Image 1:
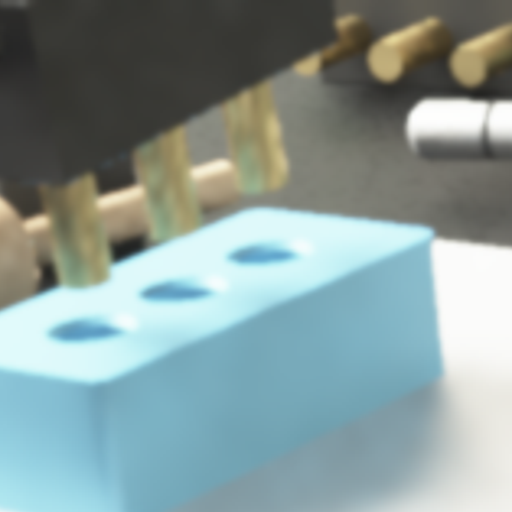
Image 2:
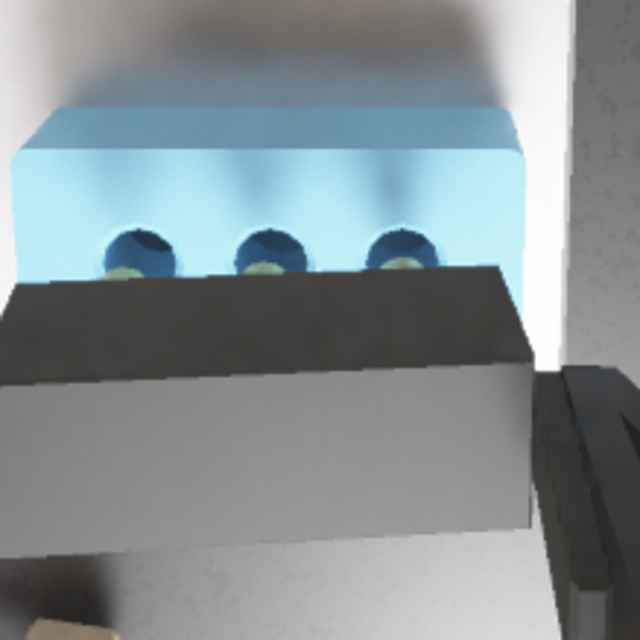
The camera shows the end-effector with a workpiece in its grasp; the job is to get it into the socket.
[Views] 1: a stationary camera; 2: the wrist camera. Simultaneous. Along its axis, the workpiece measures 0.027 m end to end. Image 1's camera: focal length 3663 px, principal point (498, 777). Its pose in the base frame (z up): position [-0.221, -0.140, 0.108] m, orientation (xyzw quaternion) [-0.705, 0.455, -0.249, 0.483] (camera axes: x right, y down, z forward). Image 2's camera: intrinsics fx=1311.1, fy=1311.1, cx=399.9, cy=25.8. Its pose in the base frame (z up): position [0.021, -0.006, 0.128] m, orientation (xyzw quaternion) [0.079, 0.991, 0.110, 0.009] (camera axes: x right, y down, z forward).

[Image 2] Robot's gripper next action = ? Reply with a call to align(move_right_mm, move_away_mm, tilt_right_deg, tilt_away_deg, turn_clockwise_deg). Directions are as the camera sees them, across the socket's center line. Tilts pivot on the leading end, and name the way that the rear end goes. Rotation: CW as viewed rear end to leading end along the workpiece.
align(0.1, 0.3, -5, 1, 0)
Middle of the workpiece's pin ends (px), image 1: (177, 231)
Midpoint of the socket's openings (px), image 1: (182, 289)
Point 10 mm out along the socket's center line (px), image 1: (168, 180)
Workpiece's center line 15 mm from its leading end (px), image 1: (144, 69)
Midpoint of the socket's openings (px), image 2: (270, 266)
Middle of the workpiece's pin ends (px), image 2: (264, 287)
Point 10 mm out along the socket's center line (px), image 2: (258, 314)
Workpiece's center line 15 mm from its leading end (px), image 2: (262, 370)
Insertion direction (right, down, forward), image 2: [0.00, -0.22, 0.98]
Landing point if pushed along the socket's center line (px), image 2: (270, 263)
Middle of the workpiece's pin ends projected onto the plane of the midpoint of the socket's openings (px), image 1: (185, 290)
